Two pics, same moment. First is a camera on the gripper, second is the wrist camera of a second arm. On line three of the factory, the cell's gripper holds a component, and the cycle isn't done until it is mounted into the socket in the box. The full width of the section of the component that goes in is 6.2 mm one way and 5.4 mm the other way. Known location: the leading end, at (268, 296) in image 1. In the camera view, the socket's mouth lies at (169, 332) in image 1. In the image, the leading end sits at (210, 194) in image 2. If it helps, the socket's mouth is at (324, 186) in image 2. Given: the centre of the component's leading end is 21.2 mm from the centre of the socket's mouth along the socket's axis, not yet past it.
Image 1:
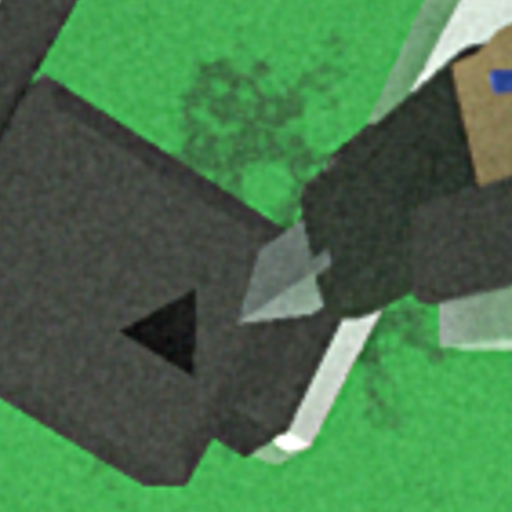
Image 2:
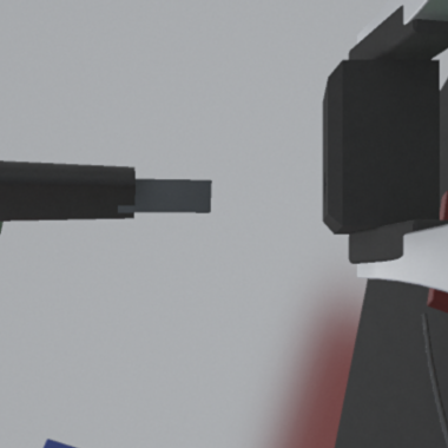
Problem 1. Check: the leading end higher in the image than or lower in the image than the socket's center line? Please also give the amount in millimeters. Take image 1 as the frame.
Higher, 1.5 mm
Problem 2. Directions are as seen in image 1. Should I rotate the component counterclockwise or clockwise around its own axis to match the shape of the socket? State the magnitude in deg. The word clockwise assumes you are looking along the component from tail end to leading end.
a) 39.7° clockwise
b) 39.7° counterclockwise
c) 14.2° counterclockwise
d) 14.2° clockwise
a
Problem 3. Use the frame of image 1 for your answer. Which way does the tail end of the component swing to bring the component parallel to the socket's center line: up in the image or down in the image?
Down
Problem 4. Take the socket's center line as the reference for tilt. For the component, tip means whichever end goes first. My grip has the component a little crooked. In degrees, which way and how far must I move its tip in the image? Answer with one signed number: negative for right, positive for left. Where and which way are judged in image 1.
-7.2°
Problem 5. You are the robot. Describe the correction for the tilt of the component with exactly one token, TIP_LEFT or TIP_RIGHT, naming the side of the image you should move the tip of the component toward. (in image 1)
TIP_RIGHT
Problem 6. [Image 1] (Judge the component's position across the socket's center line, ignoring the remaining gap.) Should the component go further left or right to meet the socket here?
left
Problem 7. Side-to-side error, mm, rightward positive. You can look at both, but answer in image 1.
2.8 mm
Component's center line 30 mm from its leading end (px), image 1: (439, 179)
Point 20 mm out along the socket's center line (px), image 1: (228, 317)
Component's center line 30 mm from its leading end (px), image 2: (40, 192)
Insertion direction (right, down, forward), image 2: [1.00, 0.00, -0.01]
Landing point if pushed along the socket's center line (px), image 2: (325, 194)
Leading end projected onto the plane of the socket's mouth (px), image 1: (202, 314)
